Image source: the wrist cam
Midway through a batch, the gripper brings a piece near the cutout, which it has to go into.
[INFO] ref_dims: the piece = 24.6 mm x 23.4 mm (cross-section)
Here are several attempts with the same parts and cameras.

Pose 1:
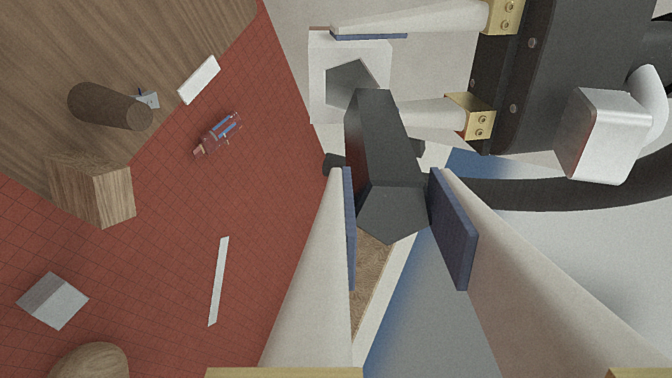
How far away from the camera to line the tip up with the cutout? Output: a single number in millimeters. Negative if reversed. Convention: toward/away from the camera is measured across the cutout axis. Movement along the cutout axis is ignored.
-9.3
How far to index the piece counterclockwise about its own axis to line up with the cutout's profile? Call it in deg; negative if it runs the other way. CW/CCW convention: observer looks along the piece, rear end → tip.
20
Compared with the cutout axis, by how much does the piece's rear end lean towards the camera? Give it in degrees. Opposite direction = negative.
1

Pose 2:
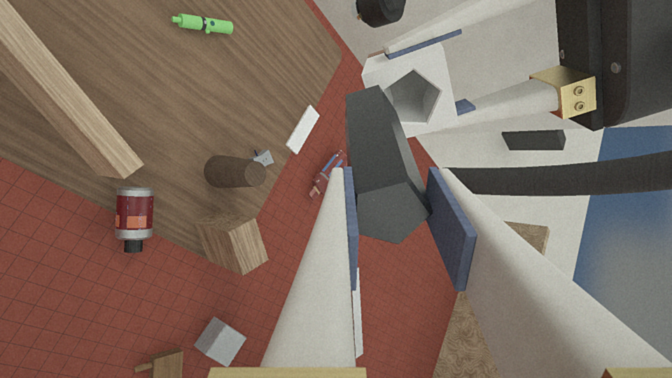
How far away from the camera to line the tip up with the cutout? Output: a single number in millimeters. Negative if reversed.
-2.2
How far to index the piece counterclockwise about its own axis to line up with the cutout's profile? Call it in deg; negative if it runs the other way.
20
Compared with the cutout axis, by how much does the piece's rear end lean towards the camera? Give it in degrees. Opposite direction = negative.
-3

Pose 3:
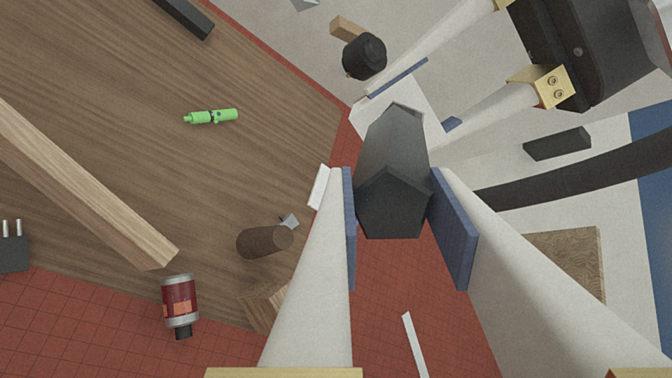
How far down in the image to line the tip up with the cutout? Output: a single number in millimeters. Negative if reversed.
2.7
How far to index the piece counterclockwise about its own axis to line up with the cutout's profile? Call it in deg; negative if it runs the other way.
9
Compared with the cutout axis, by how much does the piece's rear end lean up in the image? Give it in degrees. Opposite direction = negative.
-1

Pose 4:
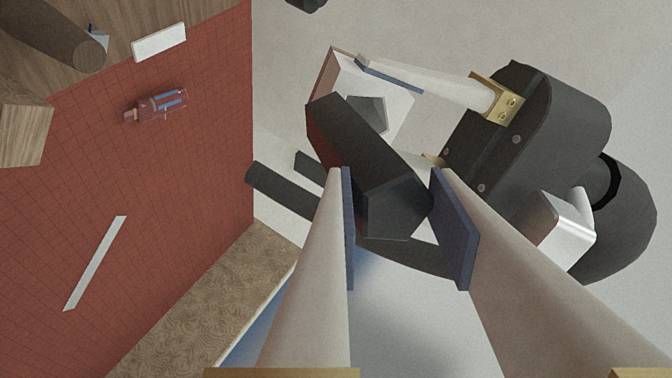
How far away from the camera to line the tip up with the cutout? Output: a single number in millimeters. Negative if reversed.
8.0
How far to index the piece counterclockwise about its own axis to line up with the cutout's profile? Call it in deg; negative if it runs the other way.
-25

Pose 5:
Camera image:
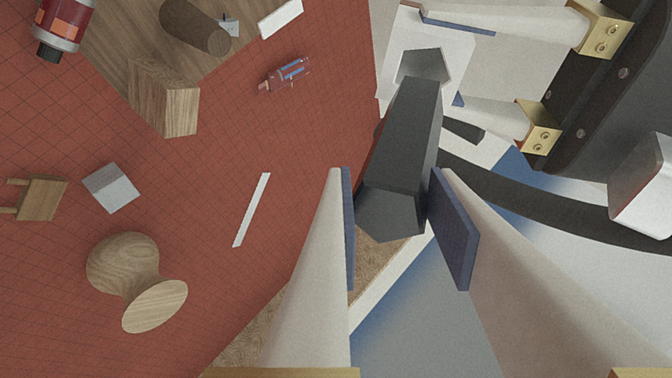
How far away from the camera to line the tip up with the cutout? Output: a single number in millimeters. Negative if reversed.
-3.8
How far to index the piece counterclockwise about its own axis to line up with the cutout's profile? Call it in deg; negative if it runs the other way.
12
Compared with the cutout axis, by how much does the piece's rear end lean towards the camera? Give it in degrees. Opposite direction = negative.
2

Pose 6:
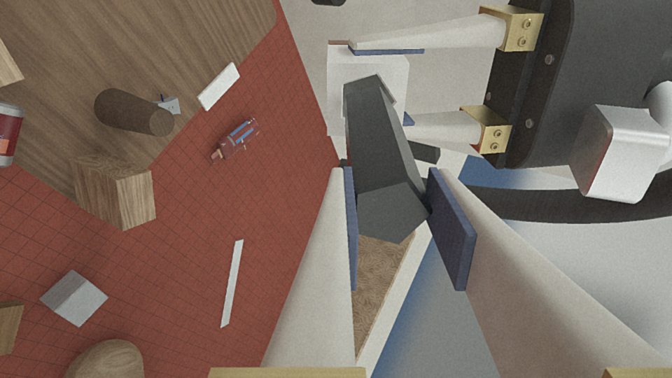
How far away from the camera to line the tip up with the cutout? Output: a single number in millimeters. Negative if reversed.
0.0
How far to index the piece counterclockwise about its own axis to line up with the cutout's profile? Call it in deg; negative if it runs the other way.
0
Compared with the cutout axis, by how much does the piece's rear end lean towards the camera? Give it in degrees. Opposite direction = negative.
0

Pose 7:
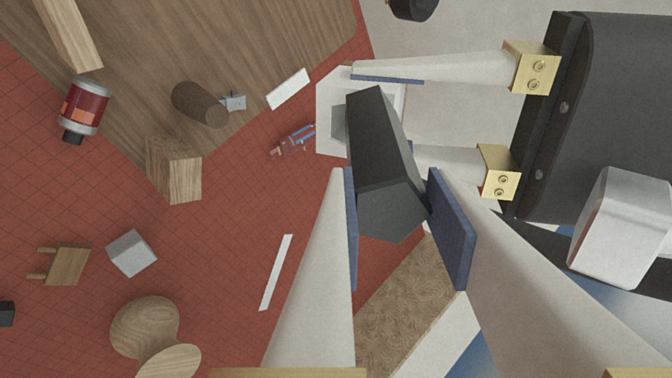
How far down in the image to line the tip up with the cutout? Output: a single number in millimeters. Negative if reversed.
10.2
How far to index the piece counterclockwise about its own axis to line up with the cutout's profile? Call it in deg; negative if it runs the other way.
-1
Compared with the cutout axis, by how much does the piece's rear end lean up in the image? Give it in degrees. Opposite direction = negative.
-1

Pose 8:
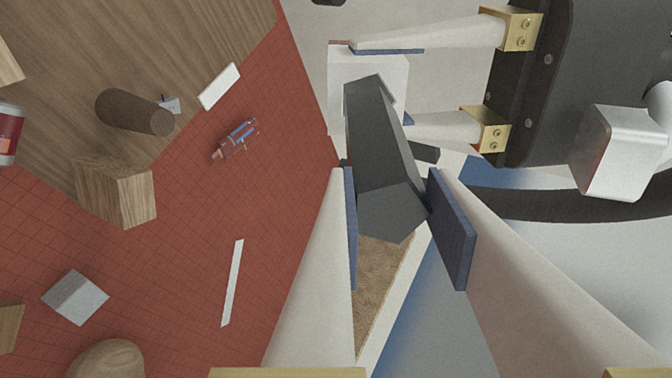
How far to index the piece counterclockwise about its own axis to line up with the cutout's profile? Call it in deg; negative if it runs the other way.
0
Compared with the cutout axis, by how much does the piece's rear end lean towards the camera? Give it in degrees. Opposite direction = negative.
0
